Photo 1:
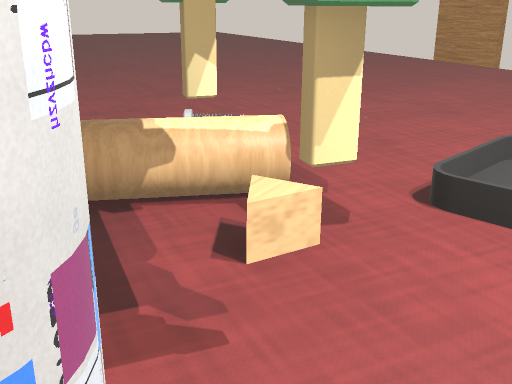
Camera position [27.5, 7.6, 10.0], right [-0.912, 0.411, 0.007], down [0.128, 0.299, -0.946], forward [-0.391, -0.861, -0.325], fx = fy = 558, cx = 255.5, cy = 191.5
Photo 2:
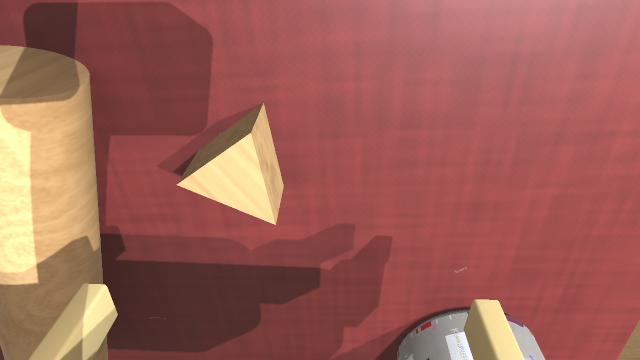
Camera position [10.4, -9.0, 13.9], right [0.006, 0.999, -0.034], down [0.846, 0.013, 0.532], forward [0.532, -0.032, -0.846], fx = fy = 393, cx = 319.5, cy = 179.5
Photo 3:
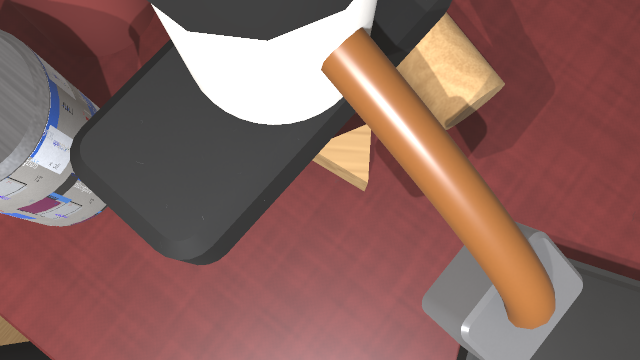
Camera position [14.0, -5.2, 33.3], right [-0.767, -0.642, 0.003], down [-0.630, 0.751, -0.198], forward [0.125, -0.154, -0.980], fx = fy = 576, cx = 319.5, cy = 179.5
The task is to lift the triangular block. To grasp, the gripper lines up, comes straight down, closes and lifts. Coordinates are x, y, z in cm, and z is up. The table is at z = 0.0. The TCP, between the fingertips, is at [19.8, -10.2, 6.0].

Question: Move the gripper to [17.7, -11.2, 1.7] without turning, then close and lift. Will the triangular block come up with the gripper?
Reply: Yes.

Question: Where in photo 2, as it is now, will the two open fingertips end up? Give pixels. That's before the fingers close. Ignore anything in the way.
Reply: [128, 164] and [418, 174]

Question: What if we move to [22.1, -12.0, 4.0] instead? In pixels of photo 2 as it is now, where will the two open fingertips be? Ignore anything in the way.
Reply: [109, 298] and [390, 309]

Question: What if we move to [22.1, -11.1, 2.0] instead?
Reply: [155, 260] and [408, 270]

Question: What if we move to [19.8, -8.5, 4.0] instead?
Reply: [190, 252] and [500, 264]
